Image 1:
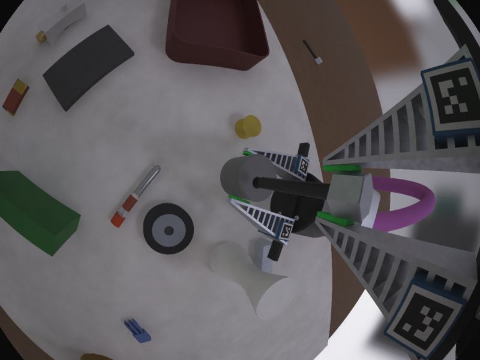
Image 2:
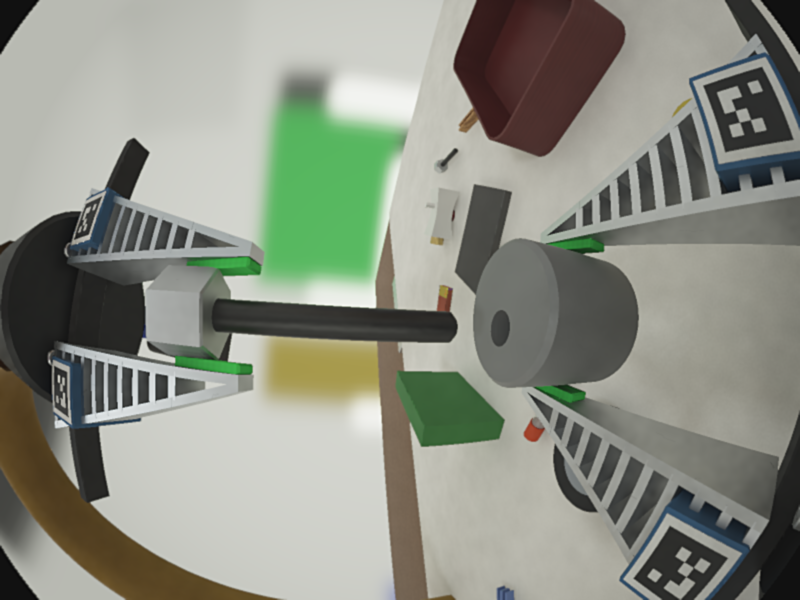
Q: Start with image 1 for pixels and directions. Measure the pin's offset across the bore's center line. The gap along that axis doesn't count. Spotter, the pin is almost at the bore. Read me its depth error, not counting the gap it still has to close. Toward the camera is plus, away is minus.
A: +4.2 mm
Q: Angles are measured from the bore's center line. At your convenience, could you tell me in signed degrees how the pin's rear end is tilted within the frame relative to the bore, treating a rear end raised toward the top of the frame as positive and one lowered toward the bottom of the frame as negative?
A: -2.8°
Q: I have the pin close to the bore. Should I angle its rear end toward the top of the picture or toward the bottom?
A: Top
